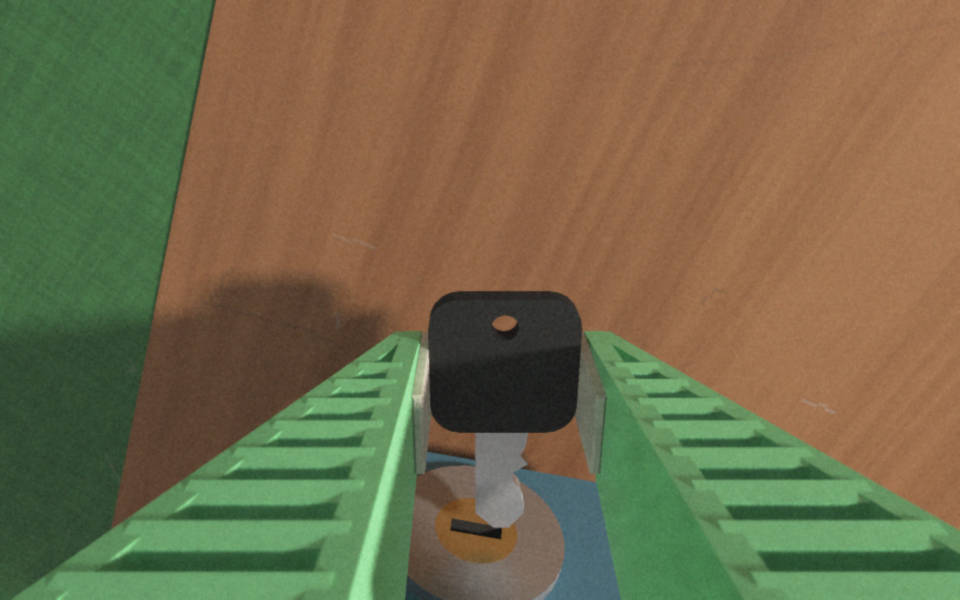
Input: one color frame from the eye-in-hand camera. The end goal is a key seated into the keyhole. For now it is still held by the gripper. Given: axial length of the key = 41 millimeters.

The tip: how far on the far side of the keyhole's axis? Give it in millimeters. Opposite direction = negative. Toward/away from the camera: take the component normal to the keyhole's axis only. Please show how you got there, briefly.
Tip at (500, 522), keyhole at (476, 529)
Gap along the axis ≈ 4.9 mm
Pushed straight in, it lands at (495, 542)
Its miss has a component of 7.9 px closer to the camera
Scale that way ≈ 4.46 px/mm
Offset = 7.9 / 4.46 = 1.8 mm
Answer: -1.8

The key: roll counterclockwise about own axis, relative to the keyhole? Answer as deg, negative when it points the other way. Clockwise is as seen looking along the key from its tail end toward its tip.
3

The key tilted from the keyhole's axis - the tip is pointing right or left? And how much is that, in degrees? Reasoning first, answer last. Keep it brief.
Tip at (500, 522)
30 mm back along its center line: (503, 363)
If it were straight, that would be at (539, 376)
The difference has a component of 37.6 px left
At about 6.76 px/mm, that's 37.6 / 6.76 = 5.6 mm
Its tail end leans asin(5.6 / 30) = 11° that way, so its tip points right
Answer: 11° right

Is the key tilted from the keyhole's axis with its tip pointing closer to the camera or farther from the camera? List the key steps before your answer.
If it were straight, the key would be seen about 45° from end-on
It's seen about 49° from end-on
Its tail end leans 49 - 45 = 4° farther from the camera, so its tip points closer to the camera
Answer: Closer
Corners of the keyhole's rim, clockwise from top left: (451, 518), (501, 527), (501, 540), (450, 530)
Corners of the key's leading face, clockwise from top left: (492, 517), (507, 517), (508, 527), (493, 527)
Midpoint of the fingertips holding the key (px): (502, 365)
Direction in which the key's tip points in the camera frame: [0.00, 0.93, 0.38]
